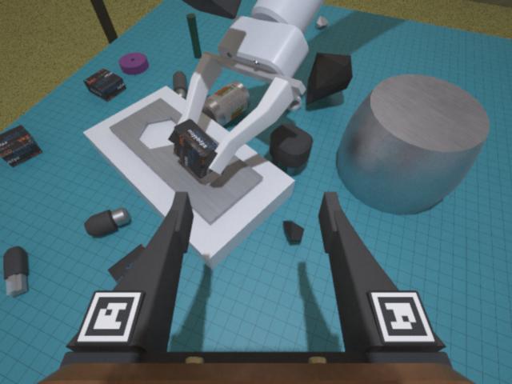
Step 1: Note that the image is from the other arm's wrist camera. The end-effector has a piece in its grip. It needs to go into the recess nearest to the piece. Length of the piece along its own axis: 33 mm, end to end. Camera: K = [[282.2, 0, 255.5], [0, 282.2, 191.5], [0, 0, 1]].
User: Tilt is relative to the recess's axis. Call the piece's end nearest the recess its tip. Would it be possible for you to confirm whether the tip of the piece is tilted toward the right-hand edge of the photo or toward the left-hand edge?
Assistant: It is tilted toward the left-hand edge.

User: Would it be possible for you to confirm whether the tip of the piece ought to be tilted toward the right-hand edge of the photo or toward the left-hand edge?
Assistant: It ought to be tilted toward the right-hand edge.

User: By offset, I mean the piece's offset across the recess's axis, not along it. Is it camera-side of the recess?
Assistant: Yes.

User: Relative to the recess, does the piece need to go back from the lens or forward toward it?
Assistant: Back from the lens, 3 mm.

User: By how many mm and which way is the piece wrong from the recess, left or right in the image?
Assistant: 5 mm left

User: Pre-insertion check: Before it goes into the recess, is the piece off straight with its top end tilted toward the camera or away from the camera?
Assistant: Its top end is tilted 7° toward the camera.

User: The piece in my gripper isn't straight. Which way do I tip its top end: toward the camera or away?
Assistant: Away from the camera.

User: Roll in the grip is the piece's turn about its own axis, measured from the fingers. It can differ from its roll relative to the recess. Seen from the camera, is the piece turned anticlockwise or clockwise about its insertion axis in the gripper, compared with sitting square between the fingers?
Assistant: Anticlockwise

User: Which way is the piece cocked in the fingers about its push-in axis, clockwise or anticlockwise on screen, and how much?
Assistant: anticlockwise, 4°

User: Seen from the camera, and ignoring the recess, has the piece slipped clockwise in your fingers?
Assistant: No
